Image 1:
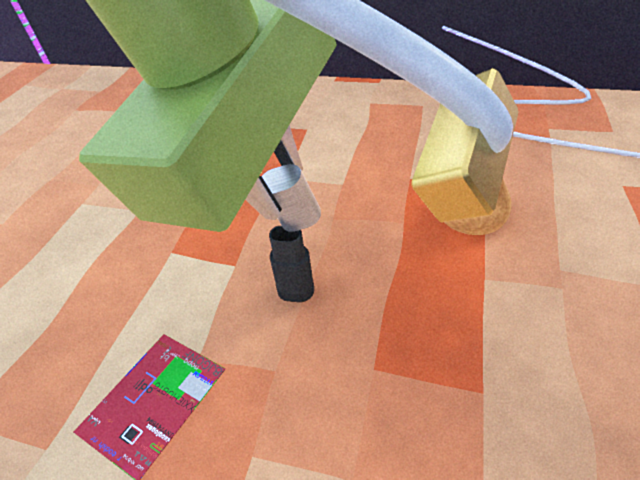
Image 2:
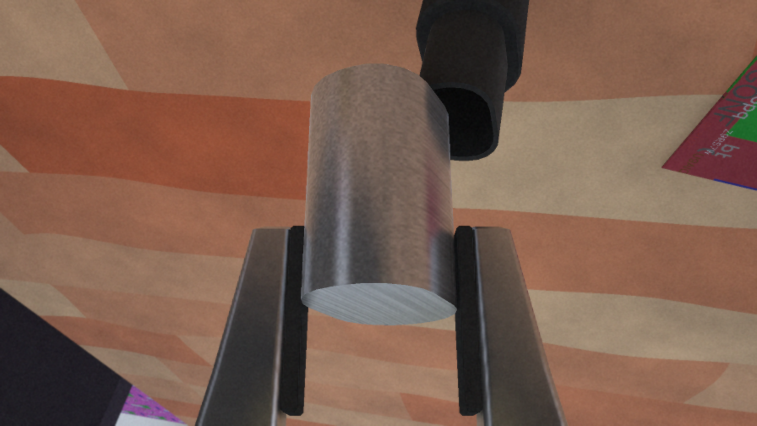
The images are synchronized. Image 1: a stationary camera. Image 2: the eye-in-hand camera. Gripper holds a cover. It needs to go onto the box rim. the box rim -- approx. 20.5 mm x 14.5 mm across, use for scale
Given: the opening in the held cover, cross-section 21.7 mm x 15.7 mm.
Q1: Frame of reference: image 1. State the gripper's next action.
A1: Swing the cover's tail end 16° right and 4° away from the camera, pivoting on its leading end. Roll it 11° clockwise, as seen from its tail end. Shift the cover 11.4 mm left and 8.2 mm towards the camera. Then push it straight on.
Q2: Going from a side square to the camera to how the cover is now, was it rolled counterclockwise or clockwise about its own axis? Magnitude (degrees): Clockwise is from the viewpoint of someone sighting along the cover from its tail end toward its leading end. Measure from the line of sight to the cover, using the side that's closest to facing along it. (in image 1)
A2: Clockwise, 20°
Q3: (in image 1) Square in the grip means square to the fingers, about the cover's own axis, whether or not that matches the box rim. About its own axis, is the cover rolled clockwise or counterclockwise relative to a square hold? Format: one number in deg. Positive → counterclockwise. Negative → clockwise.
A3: +27
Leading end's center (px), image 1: (301, 217)
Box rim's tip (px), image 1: (285, 233)
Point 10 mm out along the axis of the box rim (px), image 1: (283, 221)
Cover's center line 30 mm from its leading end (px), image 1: (282, 184)
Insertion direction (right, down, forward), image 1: [0.07, 0.69, 0.72]
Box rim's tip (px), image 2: (456, 124)
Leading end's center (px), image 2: (381, 108)
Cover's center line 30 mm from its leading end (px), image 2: (381, 275)
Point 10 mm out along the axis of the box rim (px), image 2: (448, 167)
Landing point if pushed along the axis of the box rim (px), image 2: (385, 92)
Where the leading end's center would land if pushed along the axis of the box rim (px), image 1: (301, 221)
